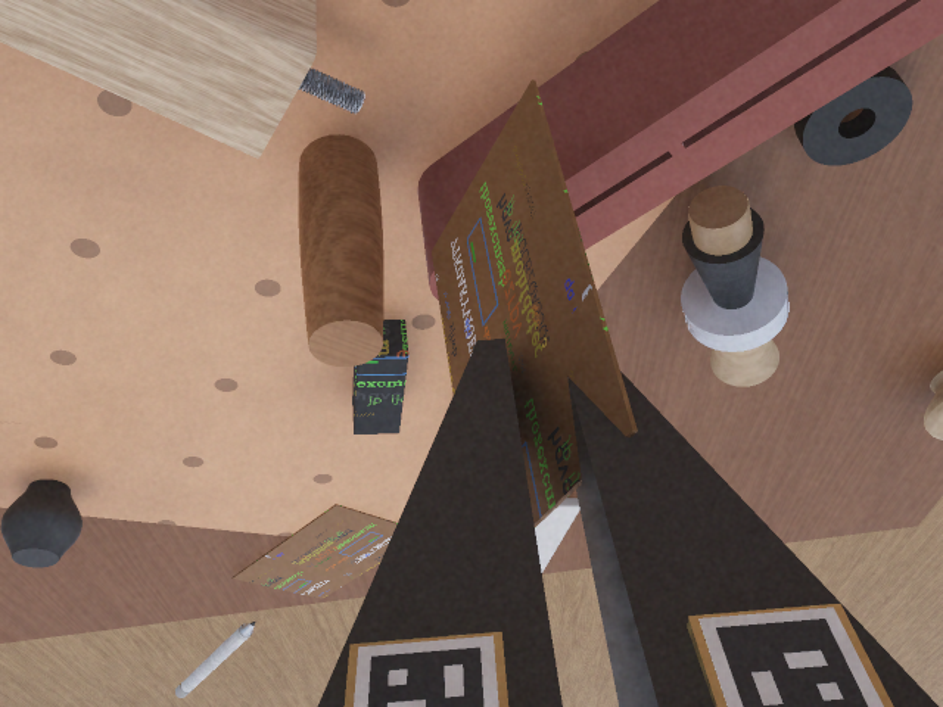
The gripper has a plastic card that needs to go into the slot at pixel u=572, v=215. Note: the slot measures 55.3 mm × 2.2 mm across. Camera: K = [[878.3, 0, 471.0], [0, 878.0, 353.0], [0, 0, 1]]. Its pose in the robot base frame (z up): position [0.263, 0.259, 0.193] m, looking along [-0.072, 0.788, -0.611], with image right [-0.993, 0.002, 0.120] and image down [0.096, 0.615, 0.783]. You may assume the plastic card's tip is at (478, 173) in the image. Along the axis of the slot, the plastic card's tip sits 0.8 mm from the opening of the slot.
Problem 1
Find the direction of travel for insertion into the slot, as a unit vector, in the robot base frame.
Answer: [0.00, 0.00, -1.00]
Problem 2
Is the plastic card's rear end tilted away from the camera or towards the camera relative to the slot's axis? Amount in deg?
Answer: Away, 2.1°
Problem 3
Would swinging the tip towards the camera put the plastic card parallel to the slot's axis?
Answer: No
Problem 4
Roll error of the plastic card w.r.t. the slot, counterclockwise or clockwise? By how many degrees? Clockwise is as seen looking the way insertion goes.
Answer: Counterclockwise, 27.0°
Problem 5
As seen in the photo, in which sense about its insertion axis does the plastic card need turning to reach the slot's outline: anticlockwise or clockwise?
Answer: clockwise
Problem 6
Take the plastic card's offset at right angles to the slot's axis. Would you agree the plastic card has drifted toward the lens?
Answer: Yes
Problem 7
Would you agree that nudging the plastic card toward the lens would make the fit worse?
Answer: Yes
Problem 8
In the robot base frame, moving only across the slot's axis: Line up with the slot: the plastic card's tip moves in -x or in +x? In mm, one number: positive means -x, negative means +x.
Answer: 23.5
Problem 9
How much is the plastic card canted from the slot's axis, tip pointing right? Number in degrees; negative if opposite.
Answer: -0.6
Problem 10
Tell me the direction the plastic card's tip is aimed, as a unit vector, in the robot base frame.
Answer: [0.02, -0.03, -1.00]
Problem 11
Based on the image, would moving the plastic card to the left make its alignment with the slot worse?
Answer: Yes
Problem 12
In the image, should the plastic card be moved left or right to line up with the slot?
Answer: Right
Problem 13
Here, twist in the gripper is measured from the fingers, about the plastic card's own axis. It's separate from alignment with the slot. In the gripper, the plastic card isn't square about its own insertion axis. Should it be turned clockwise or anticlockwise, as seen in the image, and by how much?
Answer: anticlockwise, 28.0°
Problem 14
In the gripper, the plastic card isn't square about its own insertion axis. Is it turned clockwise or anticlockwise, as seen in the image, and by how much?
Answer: clockwise, 28.0°
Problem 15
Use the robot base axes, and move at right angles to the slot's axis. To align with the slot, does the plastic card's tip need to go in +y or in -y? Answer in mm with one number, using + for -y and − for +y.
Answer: -16.6
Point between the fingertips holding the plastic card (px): (531, 363)
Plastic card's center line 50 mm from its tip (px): (514, 346)
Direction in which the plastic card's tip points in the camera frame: [-0.14, -0.80, 0.58]
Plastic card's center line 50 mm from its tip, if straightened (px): (510, 342)
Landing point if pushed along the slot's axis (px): (478, 171)
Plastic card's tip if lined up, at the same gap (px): (572, 217)
